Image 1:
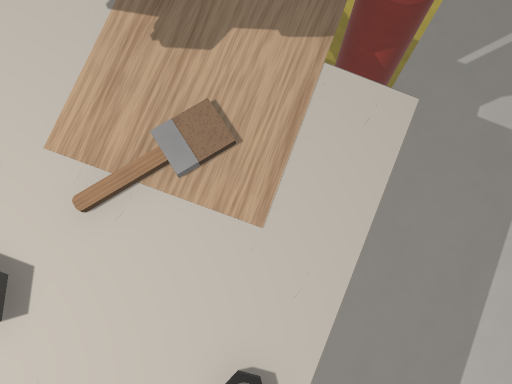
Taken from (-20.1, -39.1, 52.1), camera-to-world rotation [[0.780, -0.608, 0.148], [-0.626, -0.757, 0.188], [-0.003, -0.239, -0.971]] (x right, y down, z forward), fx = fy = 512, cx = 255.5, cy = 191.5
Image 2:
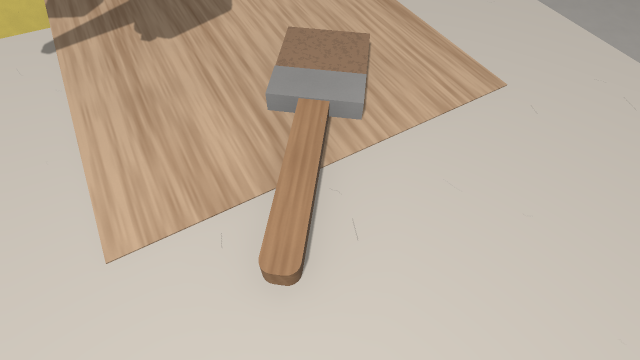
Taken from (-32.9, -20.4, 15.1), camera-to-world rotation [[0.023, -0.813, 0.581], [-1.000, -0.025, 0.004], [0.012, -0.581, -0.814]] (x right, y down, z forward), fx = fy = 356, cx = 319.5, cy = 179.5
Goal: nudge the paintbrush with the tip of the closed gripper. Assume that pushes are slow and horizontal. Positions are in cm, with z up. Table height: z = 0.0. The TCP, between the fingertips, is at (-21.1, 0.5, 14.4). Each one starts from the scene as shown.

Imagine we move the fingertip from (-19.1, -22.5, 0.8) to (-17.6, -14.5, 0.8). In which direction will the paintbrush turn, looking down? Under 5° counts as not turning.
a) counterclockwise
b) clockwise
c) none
b

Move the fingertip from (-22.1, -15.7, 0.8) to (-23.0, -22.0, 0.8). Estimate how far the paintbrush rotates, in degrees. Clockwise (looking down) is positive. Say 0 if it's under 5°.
-26

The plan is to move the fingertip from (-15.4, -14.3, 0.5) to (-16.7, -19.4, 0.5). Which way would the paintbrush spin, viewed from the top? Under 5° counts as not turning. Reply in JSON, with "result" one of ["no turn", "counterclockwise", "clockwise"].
{"result": "no turn"}

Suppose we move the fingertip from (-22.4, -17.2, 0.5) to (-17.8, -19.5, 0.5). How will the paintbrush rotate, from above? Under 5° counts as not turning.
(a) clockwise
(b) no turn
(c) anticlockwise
c

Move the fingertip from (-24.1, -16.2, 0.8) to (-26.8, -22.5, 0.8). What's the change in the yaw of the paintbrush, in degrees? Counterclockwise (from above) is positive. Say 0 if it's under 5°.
23

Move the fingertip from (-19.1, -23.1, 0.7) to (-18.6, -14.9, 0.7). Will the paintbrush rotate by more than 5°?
Yes

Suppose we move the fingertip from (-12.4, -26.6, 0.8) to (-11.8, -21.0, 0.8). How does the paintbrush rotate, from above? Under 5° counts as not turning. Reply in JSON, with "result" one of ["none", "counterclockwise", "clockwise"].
{"result": "counterclockwise"}

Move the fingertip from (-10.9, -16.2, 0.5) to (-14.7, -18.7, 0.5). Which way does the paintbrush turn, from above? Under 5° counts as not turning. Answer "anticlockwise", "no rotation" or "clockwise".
clockwise

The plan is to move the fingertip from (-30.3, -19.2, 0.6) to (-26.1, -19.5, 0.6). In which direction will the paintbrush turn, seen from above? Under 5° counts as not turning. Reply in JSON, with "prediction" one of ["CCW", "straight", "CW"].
{"prediction": "straight"}
